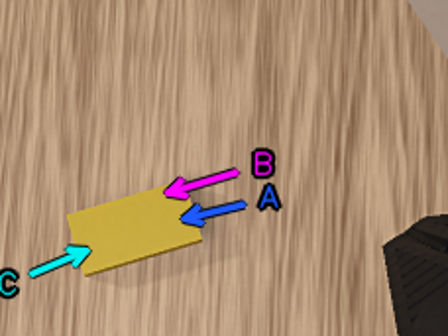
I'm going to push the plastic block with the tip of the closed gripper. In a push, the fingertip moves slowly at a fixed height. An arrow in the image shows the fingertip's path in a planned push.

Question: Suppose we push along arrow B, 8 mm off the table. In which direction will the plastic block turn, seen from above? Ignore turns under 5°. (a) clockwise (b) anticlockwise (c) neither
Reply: b

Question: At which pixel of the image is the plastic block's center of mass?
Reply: (134, 228)

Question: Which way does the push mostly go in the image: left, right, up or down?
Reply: left

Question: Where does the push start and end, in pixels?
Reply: From (235, 172) to (168, 192)
